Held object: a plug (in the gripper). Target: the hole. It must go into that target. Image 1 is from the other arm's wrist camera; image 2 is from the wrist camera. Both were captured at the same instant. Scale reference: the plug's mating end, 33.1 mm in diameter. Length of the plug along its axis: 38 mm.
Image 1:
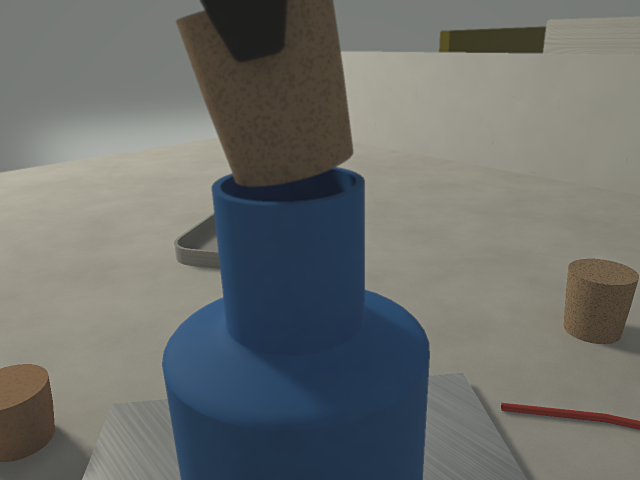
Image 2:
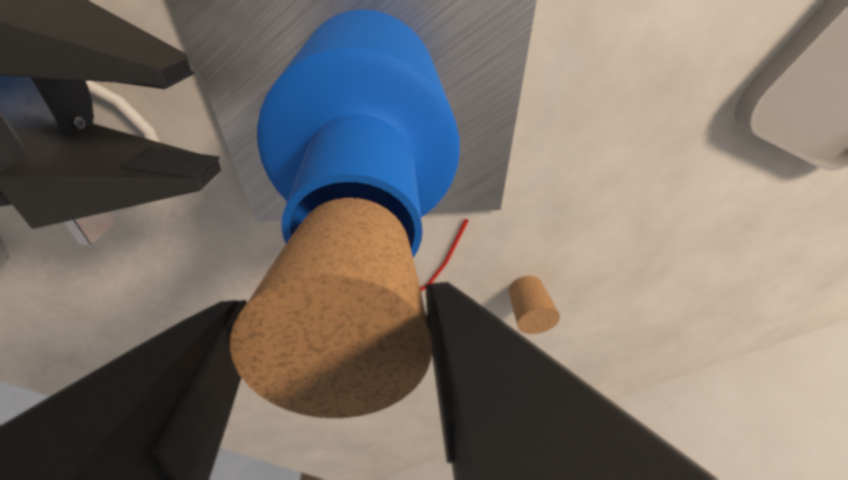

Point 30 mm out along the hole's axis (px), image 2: [344, 323]
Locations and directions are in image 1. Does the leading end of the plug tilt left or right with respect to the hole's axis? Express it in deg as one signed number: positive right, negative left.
11
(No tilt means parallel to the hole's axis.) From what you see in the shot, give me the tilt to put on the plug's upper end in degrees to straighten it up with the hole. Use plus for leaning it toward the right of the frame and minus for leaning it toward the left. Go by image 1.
11°
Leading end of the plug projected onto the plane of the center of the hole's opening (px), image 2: [354, 239]
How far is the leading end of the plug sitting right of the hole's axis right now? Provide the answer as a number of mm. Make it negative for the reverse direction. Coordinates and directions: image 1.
1.6
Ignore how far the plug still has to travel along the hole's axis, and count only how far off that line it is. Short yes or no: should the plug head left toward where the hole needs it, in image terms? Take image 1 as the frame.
Yes
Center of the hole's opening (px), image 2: [353, 235]
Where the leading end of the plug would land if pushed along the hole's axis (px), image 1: [294, 181]
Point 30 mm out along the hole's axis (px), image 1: [282, 55]
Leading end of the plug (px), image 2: [353, 249]
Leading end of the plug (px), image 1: [294, 164]
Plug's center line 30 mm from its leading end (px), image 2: [340, 326]
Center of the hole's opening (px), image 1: [288, 182]
